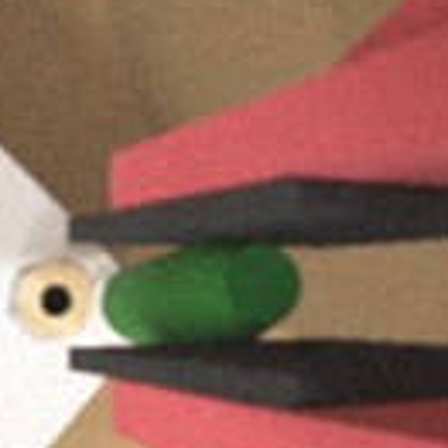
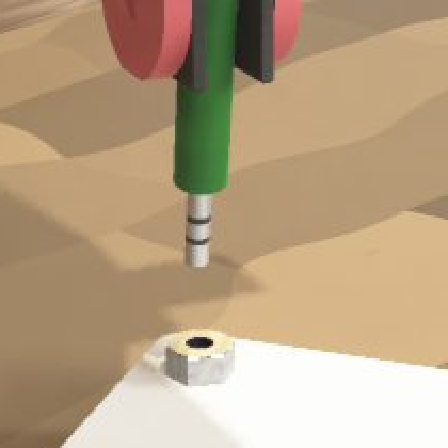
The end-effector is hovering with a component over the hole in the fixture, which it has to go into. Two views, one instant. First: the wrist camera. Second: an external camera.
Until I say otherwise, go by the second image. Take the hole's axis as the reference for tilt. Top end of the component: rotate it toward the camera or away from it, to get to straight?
Away
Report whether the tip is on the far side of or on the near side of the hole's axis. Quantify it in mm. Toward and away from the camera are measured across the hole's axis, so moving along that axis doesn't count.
3 mm to the far side
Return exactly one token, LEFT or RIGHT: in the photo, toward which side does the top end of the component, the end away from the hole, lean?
RIGHT
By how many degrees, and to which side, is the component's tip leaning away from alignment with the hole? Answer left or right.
3 degrees, left
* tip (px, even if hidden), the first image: [113, 307]
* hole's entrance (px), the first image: [56, 300]
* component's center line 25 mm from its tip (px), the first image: [164, 299]
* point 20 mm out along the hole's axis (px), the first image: [118, 301]
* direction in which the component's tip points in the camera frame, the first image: [-0.31, 0.06, 0.95]
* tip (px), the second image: [196, 263]
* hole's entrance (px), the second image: [200, 343]
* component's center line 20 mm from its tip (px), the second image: [202, 143]
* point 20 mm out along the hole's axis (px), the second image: [199, 214]
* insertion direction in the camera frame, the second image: [0.01, 0.94, 0.34]
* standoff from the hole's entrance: 11 mm
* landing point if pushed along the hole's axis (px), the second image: [196, 334]
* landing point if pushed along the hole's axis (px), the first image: [79, 306]
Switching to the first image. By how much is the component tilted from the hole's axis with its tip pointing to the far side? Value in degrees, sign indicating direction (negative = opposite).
12
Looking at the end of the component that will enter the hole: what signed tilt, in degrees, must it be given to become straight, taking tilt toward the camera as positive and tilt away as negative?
12°
